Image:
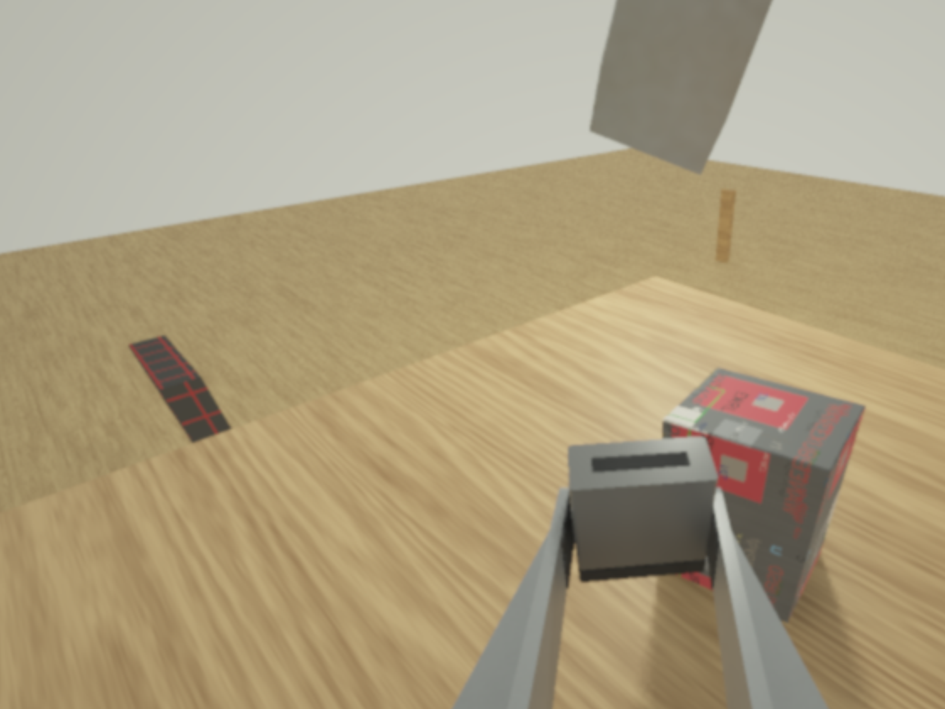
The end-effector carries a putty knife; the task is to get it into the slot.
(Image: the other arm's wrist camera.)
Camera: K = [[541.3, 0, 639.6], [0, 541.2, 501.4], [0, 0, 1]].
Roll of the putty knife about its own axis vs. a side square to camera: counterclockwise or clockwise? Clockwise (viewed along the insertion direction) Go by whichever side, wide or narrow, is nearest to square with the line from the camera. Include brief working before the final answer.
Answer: Across its leading end, its midline runs from [589, 130] to [700, 174]
Square to the camera, that would run from [589, 128] to [701, 177]
So it's rolled about 13° counterclockwise
Final answer: counterclockwise
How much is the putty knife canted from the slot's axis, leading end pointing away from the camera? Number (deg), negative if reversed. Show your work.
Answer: If it were straight, the putty knife would be seen about 79° from end-on
It's seen about 82° from end-on
Its back end leans 82 - 79 = 3° away from the camera, so its leading end points towards the camera
Final answer: -3
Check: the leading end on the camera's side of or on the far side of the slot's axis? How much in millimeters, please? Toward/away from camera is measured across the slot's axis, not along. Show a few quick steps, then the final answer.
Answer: Leading end at [646, 153], slot at [640, 461]
Gap along the axis ≈ 65.0 mm
Pushed straight in, it lands at [642, 469]
Its miss has a component of 7.2 px towards the camera
Scale that way ≈ 2.65 px/mm
Offset = 7.2 / 2.65 = 2.7 mm
Final answer: 2.7 mm to the camera's side
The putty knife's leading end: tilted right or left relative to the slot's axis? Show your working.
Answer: Leading end at [646, 153]
10 mm back along its center line: [670, 77]
If it were straight, that would be at [647, 72]
The difference has a component of 22.7 px right
At about 6.89 px/mm, that's 22.7 / 6.89 = 3.3 mm
Its back end leans asin(3.3 / 10) = 19° that way, so its leading end points left
Final answer: left
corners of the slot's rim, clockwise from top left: [590, 457], [686, 451], [691, 465], [592, 472]
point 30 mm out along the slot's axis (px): [642, 348]
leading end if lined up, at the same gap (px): [644, 149]
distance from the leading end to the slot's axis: 2.7 mm
